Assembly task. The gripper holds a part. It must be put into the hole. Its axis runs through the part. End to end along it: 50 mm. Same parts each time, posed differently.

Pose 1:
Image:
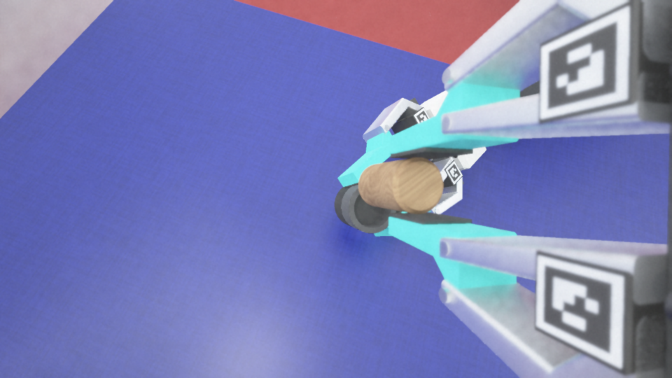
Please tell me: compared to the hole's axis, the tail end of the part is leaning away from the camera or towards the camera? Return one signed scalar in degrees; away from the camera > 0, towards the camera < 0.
0

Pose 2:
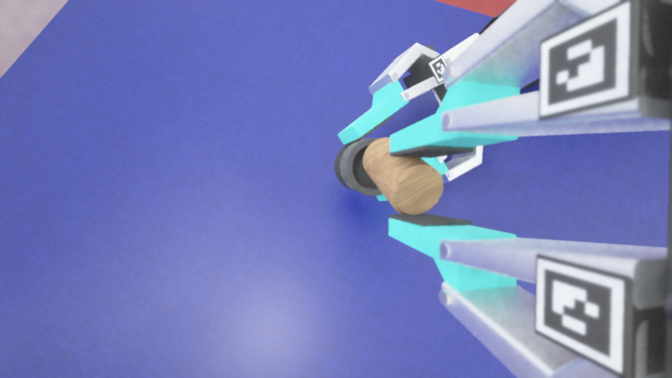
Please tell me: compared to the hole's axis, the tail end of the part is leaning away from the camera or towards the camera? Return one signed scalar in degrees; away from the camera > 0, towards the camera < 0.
1

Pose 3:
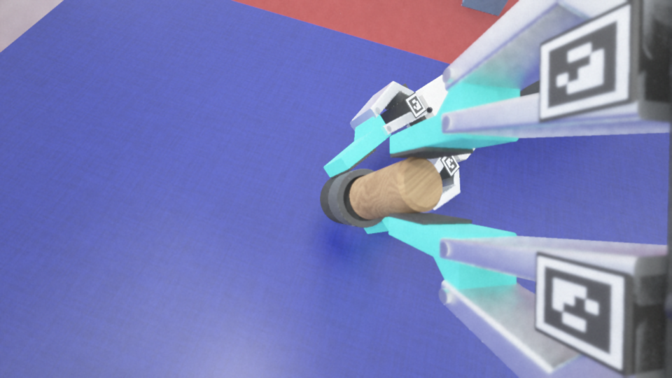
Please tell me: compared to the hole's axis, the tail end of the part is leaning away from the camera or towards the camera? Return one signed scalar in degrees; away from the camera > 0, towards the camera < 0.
7

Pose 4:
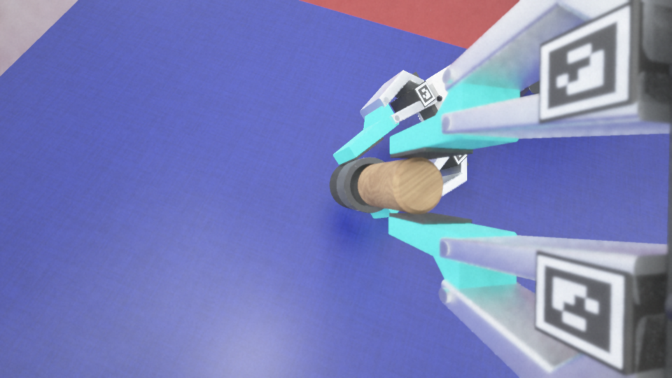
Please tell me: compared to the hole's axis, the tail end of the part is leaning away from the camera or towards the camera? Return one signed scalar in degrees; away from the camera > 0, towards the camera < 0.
0

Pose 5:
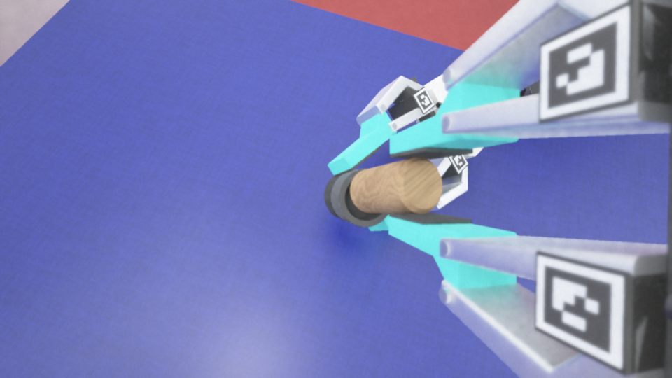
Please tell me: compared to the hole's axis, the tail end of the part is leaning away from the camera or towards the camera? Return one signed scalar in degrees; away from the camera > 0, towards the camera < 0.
8

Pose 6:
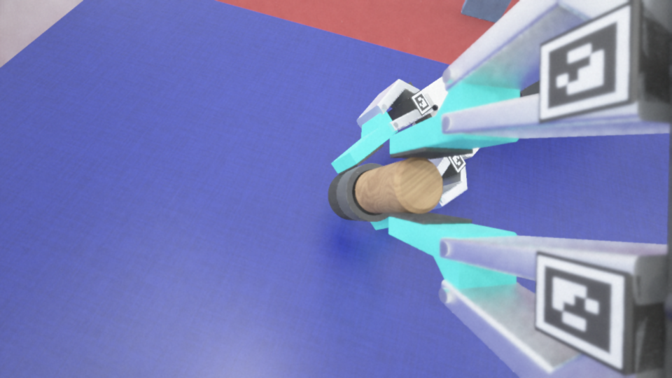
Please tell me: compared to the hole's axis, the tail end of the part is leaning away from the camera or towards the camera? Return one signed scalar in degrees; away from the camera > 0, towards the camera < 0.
0
